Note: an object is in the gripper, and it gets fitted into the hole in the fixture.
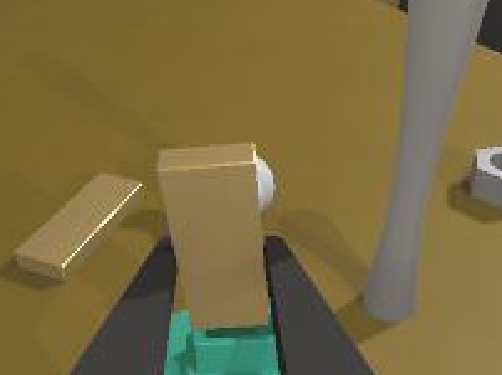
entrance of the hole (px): (245, 319)
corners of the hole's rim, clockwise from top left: (205, 310), (283, 307), (287, 328), (206, 332)
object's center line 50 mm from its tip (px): (209, 178)
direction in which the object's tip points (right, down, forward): [0.12, 0.75, 0.65]
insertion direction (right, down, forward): [0.02, 0.83, 0.56]
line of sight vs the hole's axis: 43.3 degrees
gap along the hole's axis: 1.4 mm
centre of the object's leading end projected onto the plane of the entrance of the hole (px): (230, 320)

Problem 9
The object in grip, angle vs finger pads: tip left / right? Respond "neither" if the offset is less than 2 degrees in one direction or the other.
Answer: right

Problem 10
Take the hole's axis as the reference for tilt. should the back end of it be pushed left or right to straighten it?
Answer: right

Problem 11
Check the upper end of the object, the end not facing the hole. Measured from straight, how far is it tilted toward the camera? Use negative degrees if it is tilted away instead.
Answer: 6.9°

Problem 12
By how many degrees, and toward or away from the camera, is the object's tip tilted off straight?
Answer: 6.9 degrees, away from the camera.

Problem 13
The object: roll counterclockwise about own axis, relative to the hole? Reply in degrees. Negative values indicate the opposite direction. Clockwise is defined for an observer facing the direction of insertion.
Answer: -3.3
